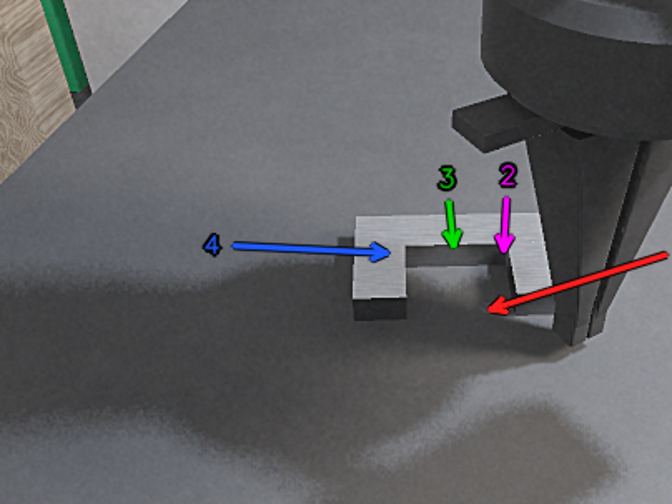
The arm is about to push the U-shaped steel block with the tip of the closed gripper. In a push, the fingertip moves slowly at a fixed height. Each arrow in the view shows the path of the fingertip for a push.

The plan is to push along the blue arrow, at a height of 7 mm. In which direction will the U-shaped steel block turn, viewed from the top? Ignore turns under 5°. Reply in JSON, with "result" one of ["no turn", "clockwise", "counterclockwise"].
{"result": "no turn"}
